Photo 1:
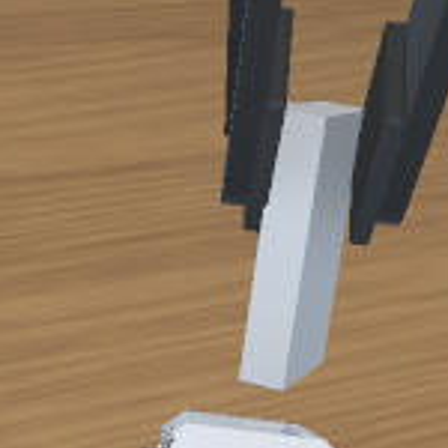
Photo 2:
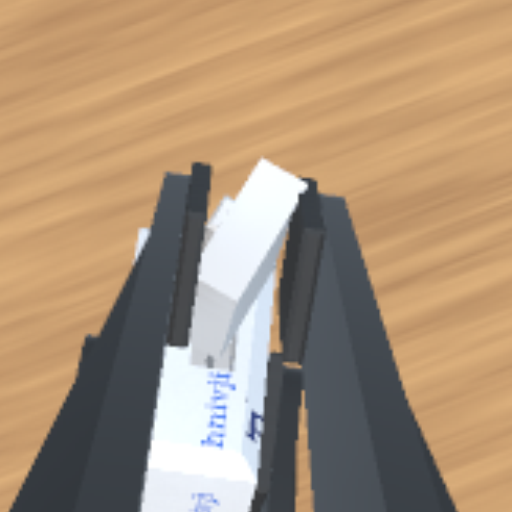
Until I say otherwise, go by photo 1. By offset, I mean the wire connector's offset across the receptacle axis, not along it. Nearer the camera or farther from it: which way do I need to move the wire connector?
Farther from it.

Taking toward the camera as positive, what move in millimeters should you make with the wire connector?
-1.2 mm

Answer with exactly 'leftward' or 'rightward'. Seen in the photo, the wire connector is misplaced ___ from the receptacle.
rightward

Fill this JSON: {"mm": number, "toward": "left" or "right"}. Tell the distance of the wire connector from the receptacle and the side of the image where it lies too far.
{"mm": 0.9, "toward": "right"}

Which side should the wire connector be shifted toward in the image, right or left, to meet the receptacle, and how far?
Left, 0.9 mm

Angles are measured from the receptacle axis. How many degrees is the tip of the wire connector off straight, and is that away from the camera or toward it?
17°, away from the camera

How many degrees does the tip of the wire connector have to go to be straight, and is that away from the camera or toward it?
17°, toward the camera

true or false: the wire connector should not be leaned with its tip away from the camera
true
